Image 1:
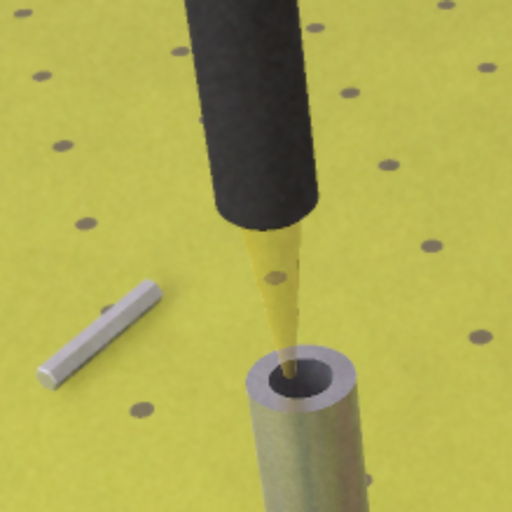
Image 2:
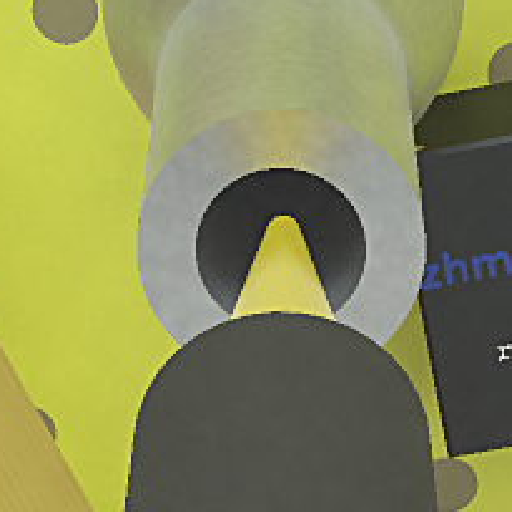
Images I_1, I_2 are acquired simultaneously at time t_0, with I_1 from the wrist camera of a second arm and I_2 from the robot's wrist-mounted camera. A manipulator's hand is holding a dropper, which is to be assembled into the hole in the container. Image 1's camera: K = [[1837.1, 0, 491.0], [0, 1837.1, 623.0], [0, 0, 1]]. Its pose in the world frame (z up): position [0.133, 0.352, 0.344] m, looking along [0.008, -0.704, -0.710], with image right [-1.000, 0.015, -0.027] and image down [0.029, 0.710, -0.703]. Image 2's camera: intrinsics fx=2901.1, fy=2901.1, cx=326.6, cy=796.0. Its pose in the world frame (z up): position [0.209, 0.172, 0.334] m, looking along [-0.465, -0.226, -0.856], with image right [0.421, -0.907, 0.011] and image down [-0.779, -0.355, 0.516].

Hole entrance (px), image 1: [301, 378]
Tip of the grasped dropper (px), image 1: [290, 374]
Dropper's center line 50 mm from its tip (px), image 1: [245, 34]
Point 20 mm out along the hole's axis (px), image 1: [285, 254]
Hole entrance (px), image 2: [280, 250]
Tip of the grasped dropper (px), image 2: [283, 231]
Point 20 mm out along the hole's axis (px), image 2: [279, 403]
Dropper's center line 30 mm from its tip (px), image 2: [281, 475]
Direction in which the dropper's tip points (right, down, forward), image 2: [-0.01, -0.52, 0.86]
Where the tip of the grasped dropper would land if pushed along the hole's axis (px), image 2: [283, 224]
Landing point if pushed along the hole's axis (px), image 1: [290, 380]
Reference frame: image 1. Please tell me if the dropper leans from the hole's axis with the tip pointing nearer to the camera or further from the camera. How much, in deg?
0°
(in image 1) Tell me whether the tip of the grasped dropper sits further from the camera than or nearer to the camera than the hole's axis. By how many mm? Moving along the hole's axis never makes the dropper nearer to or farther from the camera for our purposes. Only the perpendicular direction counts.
0 mm
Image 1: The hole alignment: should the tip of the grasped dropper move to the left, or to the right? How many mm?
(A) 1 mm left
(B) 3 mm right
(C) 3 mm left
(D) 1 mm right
D
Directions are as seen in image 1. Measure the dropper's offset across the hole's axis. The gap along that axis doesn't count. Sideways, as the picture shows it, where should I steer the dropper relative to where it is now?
Further right
